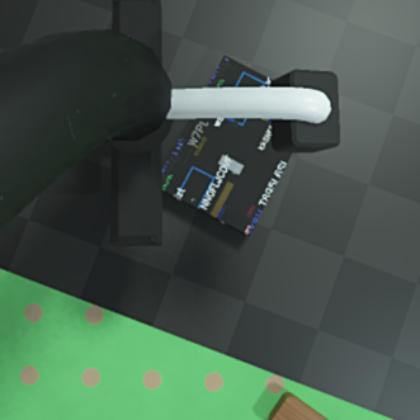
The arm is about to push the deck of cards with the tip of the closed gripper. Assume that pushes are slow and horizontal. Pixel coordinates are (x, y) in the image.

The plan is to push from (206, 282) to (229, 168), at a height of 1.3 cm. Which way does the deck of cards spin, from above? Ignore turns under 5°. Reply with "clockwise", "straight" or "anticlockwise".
straight
